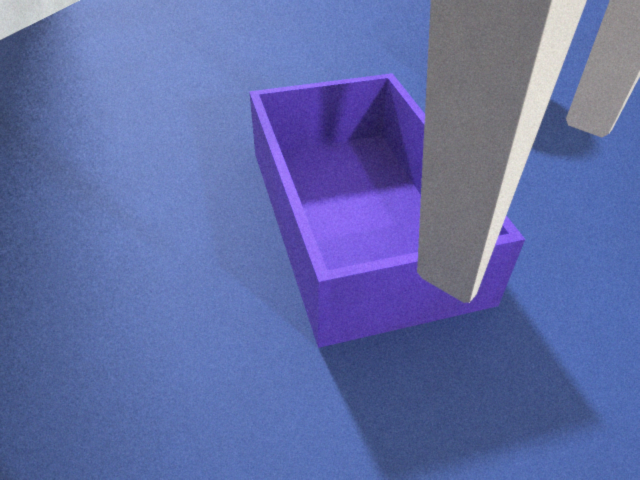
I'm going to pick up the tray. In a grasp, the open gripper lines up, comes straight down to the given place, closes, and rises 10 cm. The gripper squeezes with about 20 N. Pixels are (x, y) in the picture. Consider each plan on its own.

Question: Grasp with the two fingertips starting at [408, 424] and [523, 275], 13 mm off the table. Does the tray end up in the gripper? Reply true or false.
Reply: false

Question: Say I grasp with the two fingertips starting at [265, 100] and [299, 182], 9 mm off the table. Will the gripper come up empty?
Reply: No.

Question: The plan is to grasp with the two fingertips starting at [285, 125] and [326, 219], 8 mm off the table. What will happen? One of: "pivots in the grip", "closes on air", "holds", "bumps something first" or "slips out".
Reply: holds

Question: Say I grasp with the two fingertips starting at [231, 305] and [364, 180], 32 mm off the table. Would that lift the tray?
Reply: Yes.

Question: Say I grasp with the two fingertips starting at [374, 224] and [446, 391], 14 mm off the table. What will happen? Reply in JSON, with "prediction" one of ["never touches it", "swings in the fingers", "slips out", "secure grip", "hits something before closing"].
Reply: {"prediction": "secure grip"}

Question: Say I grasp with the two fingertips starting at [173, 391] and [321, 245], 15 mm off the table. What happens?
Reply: It's held firmly, and lifts cleanly.

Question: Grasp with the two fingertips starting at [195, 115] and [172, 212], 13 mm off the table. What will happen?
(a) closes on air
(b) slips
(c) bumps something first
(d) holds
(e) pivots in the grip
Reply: a

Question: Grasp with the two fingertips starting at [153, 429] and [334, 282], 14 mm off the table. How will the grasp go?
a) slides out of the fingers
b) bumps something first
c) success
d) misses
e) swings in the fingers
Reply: c
